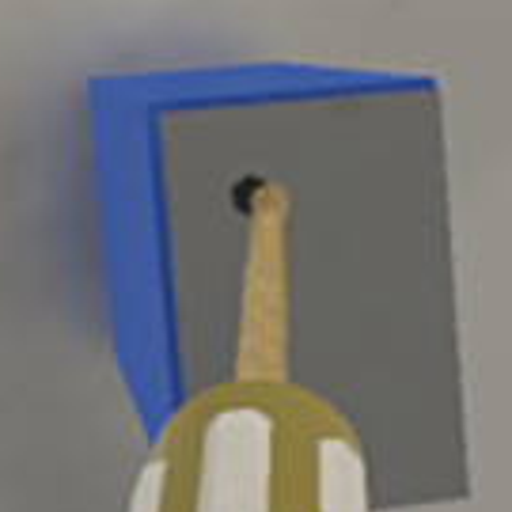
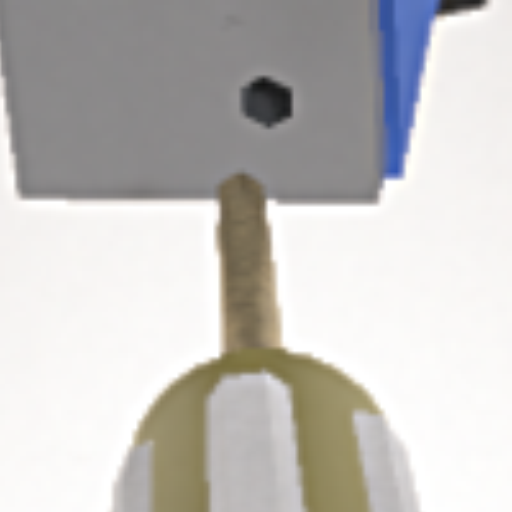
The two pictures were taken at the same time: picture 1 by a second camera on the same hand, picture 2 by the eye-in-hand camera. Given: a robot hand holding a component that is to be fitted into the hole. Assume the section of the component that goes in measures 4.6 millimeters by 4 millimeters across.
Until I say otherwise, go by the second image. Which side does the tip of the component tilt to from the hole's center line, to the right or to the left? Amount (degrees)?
6 deg left

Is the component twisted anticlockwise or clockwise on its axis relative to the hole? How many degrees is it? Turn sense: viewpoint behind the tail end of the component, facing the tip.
3 deg clockwise

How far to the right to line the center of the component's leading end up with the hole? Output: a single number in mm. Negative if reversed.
-0.3

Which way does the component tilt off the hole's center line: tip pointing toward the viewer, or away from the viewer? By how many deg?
17 deg away

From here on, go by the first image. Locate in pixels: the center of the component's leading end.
[271, 199]

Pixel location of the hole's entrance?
[251, 195]

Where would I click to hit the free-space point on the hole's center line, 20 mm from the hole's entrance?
[277, 211]

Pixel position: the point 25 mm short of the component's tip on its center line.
[266, 284]

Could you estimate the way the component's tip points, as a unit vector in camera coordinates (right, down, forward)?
[-0.03, -0.35, 0.94]

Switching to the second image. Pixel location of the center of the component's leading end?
[240, 196]

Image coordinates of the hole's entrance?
[266, 101]

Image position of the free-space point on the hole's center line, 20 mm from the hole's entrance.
[232, 211]

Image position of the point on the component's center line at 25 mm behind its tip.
[247, 284]

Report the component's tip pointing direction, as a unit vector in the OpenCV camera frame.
[-0.03, -0.27, 0.96]

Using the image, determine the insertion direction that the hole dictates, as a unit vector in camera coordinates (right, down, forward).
[0.14, -0.50, 0.86]

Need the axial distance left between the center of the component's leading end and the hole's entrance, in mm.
15.6

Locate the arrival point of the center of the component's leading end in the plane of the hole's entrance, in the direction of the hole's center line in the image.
[266, 111]

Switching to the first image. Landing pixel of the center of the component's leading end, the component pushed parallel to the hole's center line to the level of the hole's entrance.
[251, 187]
